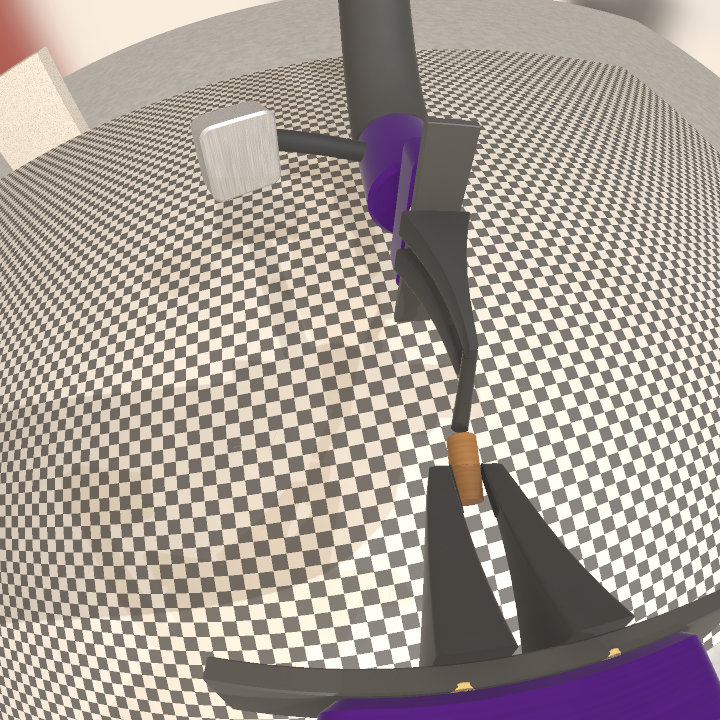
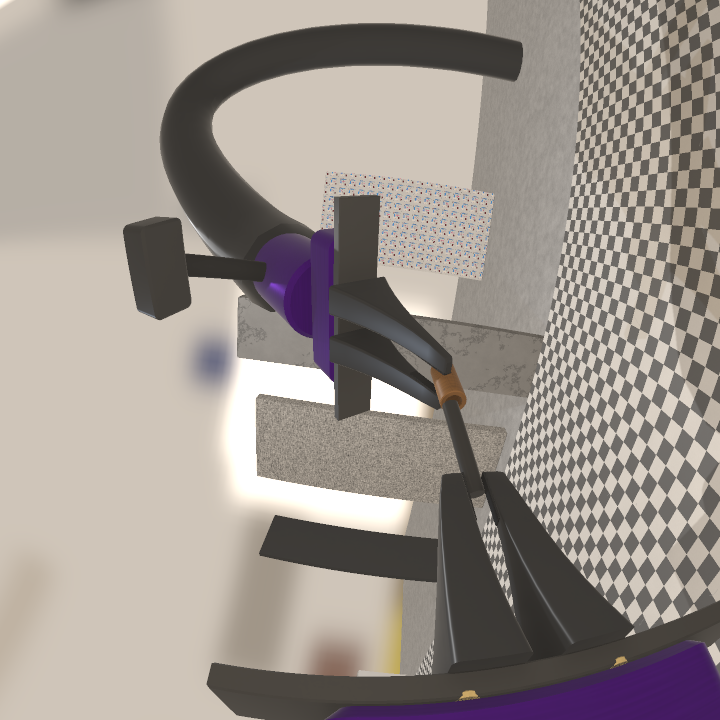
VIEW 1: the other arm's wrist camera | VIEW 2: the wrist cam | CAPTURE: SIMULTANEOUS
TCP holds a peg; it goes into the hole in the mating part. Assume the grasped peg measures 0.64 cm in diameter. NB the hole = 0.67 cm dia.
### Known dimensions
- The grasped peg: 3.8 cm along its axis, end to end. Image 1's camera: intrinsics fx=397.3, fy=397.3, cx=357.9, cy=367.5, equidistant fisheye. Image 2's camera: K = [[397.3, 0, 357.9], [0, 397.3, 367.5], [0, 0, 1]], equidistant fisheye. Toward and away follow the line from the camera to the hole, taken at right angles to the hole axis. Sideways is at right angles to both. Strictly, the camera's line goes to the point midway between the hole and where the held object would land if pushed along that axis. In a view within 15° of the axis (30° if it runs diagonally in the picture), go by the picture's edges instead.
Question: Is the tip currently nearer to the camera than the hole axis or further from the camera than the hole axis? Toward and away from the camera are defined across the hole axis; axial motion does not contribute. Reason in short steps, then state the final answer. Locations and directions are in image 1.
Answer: Image 1: tip at (459,428), hole at (461,437)
Image 2: tip at (449,404), hole at (453,402)
Let g be the gap along the axis, d the offset away from image 1's camera, and s the offset to the right in image 1
s ≈ -0.2 mm
In image 1 it looks 3.4 mm out along the axis: 0.93 g - 0.37 d = 3.4
In image 2 it looks -1.7 mm across the axis (right is positive): 0.76 d - 0.65 s = -1.7
Solving: g = 2.7 mm, d = -2.4 mm
=> Nearer

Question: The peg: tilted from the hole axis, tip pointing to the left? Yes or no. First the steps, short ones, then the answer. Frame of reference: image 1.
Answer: Tip at (459,428)
30 mm back along its center line: (468,365)
If it were straight, that would be at (449,358)
The difference has a component of 17.6 px to the right
At about 2.49 px/mm, that's 17.6 / 2.49 = 7.1 mm
Its tail end leans asin(7.1 / 30) = 14° that way, so its tip points to the left
=> Yes

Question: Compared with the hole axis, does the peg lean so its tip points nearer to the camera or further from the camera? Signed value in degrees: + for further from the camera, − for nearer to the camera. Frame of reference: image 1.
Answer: -10

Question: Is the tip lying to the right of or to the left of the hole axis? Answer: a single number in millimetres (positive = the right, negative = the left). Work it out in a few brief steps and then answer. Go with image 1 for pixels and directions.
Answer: Tip at (459,428), hole at (461,437)
Gap along the axis ≈ 2.7 mm
Pushed straight in, it lands at (460,435)
Its miss has a component of 0.5 px to the left
Scale that way ≈ 2.79 px/mm
Offset = 0.5 / 2.79 = 0.2 mm
=> -0.2
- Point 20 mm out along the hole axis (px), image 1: (454,389)
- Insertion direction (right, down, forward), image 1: [0.00, 0.84, -0.54]
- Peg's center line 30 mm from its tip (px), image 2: (470,473)
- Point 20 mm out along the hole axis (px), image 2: (465,435)
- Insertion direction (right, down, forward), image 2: [-0.01, -0.53, 0.85]
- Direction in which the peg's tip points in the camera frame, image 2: [-0.11, -0.74, 0.67]
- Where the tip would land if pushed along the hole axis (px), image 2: (448,400)
